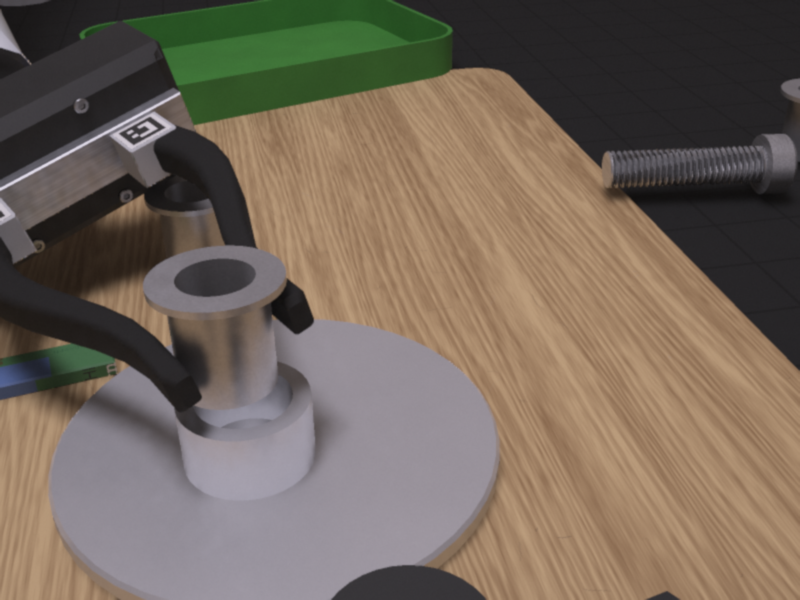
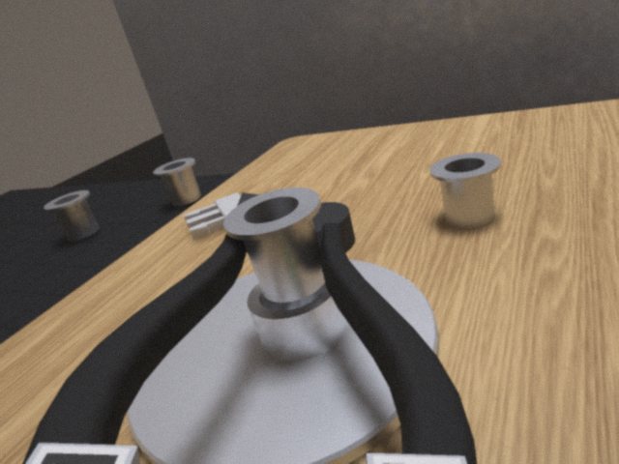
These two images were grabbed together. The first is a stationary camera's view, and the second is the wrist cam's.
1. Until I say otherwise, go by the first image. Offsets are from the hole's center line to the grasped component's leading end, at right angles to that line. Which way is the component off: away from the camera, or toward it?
away

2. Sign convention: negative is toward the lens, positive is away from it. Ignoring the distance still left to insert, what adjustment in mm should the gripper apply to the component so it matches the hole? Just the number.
-1

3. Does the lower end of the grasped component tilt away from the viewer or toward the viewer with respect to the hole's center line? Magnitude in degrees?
toward, 2 degrees
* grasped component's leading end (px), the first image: (228, 380)
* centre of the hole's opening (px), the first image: (243, 397)
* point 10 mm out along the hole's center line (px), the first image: (239, 365)
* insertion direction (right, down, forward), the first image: [0.01, 0.85, 0.52]
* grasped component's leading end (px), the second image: (294, 281)
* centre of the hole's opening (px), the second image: (291, 290)
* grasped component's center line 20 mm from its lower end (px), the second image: (279, 234)
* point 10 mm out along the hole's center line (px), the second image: (284, 267)
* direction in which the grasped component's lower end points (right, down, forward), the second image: [0.24, 0.86, 0.45]
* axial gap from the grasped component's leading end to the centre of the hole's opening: 5 mm
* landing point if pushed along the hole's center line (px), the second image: (297, 292)
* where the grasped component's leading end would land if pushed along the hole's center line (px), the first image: (231, 396)

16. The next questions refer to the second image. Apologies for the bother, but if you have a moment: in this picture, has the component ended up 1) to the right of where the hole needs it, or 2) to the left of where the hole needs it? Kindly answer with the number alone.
1

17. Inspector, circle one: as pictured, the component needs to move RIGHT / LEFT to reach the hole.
Left
